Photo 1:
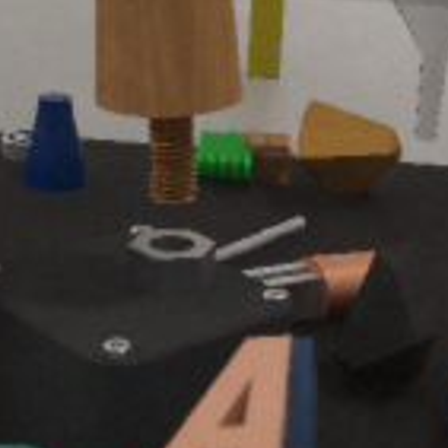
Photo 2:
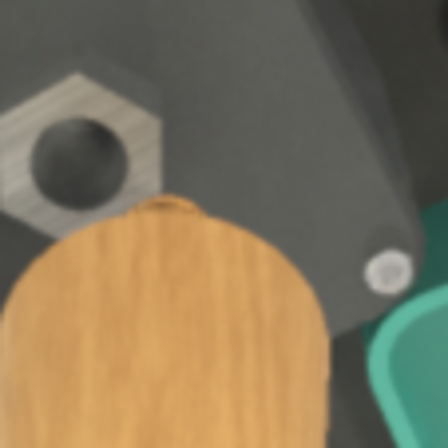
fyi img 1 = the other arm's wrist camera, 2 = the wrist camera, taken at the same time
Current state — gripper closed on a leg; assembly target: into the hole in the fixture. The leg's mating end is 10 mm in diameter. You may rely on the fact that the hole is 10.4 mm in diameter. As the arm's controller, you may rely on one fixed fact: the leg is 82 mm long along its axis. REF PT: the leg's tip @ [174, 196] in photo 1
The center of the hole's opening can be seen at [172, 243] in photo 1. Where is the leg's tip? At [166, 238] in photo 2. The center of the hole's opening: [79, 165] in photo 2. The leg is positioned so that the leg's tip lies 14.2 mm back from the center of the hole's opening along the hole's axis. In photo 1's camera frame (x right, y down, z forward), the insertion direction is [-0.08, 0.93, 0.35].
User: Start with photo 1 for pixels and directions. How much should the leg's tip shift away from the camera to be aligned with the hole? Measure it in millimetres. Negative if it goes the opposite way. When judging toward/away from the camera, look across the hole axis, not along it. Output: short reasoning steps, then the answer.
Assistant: Photo 1: tip at [174, 196], hole at [172, 243]
Photo 2: tip at [166, 238], hole at [79, 165]
Let g be the gap along the axis, d the offset away from photo 1's camera, and s the offset to the right in photo 1
s ≈ 0.1 mm
In photo 1 it looks 9.9 mm out along the axis: 0.93 g + 0.36 d = 9.9
In photo 2 it looks 9.1 mm across the axis (right is positive): -1.0 d + 0.09 s = 9.1
Solving: g = 14.2 mm, d = -9.1 mm
=> 9.1
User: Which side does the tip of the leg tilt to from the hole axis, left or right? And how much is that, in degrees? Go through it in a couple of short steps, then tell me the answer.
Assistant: Tip at [174, 196]
30 mm back along its center line: [167, 56]
If it were straight, that would be at [179, 57]
The difference has a component of 12.2 px left
At about 4.96 px/mm, that's 12.2 / 4.96 = 2.5 mm
Its rear end leans asin(2.5 / 30) = 5° that way, so its tip points right
=> 5° right
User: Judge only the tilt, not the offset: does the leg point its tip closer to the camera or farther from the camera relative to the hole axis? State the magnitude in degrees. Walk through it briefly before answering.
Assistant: If it were straight, the leg would be seen about 71° from end-on
It's seen about 72° from end-on
Its rear end leans 72 - 71 = 1° farther from the camera, so its tip points closer to the camera
=> 1° closer
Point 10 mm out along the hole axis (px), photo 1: [174, 201]
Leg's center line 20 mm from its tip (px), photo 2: [162, 351]
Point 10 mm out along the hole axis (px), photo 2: [76, 206]
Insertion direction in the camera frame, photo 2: [0.00, -0.63, 0.78]
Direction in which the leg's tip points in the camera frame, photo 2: [0.02, -0.69, 0.72]
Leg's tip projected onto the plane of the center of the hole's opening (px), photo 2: [164, 178]
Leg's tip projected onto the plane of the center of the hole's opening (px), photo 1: [172, 259]
